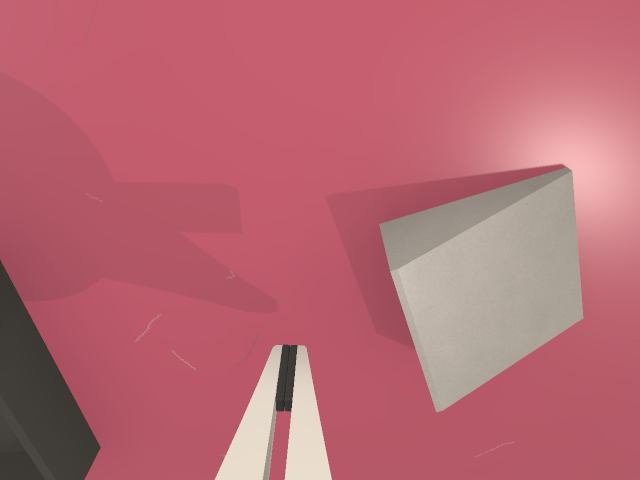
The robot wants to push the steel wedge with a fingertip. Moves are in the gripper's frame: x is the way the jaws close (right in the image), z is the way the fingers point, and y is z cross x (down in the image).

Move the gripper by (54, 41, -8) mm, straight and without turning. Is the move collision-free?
Yes

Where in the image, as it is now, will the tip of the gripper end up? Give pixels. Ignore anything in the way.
(441, 454)

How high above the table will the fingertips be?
23 mm
